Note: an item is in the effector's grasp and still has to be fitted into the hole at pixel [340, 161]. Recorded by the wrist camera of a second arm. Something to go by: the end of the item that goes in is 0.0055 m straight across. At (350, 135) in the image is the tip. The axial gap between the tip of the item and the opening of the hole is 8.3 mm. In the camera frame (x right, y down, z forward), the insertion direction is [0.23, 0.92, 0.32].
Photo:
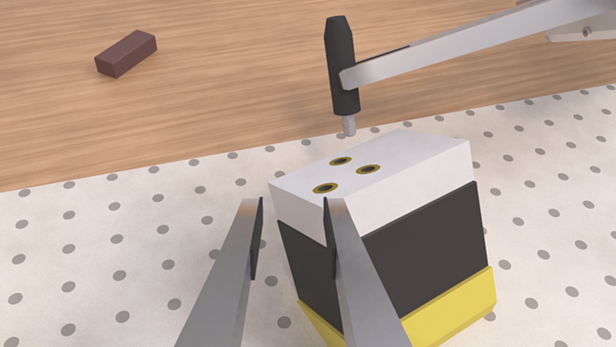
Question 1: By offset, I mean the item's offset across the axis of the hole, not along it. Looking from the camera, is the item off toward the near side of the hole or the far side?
Far side

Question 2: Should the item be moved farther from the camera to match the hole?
No

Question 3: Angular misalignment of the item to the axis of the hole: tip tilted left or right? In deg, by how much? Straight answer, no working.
5 degrees left

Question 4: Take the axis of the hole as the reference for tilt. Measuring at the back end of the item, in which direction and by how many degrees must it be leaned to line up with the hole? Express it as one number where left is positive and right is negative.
+5°

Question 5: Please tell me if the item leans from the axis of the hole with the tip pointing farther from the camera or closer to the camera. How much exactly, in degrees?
6 degrees farther

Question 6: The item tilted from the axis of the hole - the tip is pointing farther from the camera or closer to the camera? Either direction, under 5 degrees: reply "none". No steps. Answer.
farther

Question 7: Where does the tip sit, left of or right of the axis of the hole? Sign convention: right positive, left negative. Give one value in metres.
0.0065

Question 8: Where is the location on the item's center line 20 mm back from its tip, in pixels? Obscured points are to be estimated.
(344, 90)

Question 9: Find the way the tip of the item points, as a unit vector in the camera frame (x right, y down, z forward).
[0.15, 0.89, 0.43]

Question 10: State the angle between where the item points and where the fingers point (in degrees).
83

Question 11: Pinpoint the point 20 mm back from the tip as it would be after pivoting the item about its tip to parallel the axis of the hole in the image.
(340, 90)

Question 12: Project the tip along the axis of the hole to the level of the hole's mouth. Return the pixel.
(354, 153)
